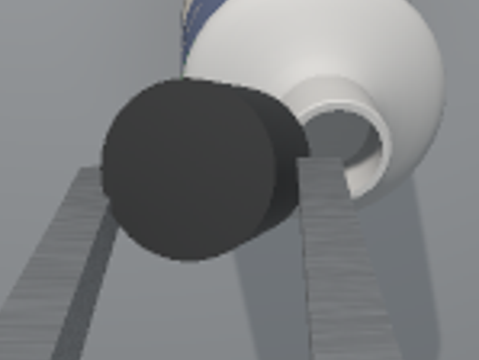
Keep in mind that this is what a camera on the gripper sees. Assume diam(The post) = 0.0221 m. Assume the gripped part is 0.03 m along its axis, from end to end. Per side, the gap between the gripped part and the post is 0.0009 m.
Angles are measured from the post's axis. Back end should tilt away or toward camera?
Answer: away

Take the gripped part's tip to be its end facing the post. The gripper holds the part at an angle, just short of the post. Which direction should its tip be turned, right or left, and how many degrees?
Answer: Left, 11 degrees

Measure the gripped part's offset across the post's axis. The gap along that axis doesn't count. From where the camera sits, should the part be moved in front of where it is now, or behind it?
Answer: behind

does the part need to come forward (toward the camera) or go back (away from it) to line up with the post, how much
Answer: back, 7 mm

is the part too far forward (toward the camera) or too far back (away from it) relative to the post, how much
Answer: too far forward, 7 mm

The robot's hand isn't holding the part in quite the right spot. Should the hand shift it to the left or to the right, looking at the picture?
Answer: It should shift it to the right.

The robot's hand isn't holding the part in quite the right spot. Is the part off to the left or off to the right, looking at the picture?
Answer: It's off to the left.

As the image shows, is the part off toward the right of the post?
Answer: No
